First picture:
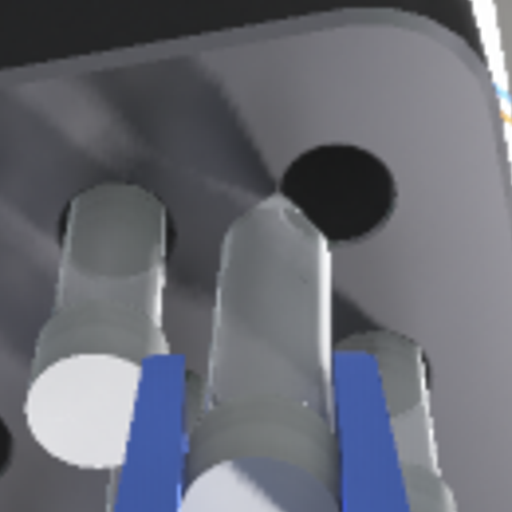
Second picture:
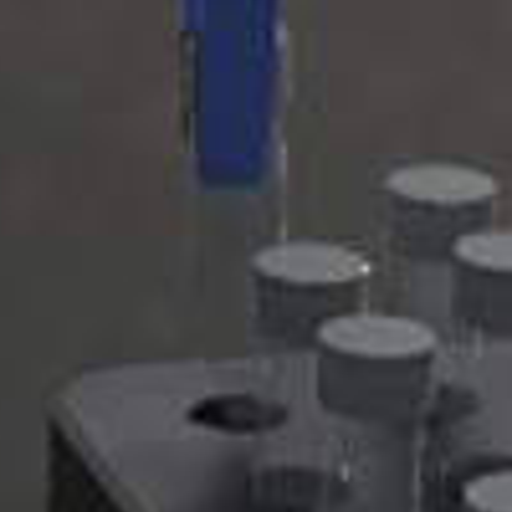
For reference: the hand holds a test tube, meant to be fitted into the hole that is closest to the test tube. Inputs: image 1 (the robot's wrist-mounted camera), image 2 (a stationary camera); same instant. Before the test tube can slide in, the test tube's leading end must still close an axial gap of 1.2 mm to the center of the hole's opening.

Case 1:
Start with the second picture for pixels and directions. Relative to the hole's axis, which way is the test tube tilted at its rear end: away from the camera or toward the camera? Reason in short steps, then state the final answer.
If it were straight, the test tube would be seen about 69° from end-on
It's seen about 66° from end-on
Its rear end leans 69 - 66 = 3° toward the camera, so its leading end points away from the camera
=> Toward
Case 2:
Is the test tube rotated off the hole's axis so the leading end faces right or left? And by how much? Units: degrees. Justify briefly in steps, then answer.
Leading end at (245, 420)
20 mm back along its center line: (239, 225)
If it were straight, that would be at (254, 221)
The difference has a component of 15.5 px left
At about 10.65 px/mm, that's 15.5 / 10.65 = 1.5 mm
Its rear end leans asin(1.5 / 20) = 4° that way, so its leading end points right
=> 4° right
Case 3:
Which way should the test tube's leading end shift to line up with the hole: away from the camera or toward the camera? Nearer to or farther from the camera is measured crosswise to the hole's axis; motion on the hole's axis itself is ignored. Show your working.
The second picture: leading end at (245, 420), hole at (237, 413)
The first picture: leading end at (277, 205), hole at (336, 195)
Let g be the gap along the axis, d the offset away from the second picture's camera, and s the offset to the right in the second picture
s ≈ 0.8 mm
In the second picture it looks -0.7 mm out along the axis: 0.93 g + 0.36 d = -0.7
In the first picture it looks -5.1 mm across the axis (right is positive): 0.98 d - 0.21 s = -5.1
Solving: g = 1.2 mm, d = -5.0 mm
=> Away
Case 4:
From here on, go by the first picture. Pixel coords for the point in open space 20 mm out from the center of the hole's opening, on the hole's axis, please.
(350, 351)
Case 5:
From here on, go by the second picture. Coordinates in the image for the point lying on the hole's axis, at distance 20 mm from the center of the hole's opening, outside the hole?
(246, 215)
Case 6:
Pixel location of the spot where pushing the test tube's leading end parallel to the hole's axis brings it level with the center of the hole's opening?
(245, 432)
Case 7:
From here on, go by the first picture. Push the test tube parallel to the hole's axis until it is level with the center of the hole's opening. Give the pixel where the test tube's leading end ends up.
(277, 197)
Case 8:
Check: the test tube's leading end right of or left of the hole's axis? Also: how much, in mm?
5.1 mm left
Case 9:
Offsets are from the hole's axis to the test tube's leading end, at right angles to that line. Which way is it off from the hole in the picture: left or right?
Left
